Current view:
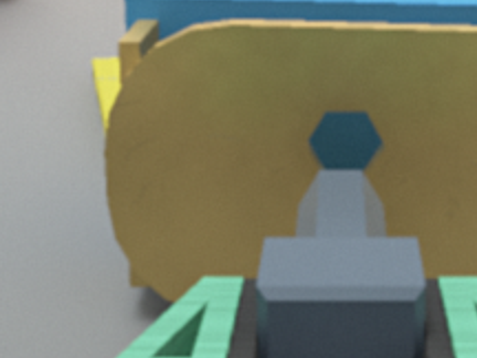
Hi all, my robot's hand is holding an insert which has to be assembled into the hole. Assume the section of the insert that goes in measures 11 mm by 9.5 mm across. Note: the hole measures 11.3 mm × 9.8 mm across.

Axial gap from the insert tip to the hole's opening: 14.9 mm
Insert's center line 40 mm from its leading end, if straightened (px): (340, 341)
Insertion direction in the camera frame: [0.00, -0.38, 0.93]
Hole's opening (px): (345, 145)
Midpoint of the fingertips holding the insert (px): (340, 295)

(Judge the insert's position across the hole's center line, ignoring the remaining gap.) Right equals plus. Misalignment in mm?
-0.6 mm

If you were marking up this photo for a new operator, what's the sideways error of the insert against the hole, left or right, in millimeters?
Left, 0.6 mm
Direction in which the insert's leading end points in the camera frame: [0.00, -0.38, 0.93]
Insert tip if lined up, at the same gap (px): (345, 177)
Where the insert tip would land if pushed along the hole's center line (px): (340, 170)
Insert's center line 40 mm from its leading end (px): (340, 341)
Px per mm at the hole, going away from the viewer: 6.8

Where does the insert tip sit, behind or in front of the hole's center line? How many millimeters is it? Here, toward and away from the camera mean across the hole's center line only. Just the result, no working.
Behind, 3.8 mm

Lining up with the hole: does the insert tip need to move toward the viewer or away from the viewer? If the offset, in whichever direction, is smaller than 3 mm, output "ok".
Toward
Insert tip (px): (340, 205)

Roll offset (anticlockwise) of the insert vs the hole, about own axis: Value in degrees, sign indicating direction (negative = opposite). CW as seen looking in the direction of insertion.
2

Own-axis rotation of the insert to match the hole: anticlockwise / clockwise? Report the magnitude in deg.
Clockwise, 2 deg

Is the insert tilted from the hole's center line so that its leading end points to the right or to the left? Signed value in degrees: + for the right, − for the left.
0
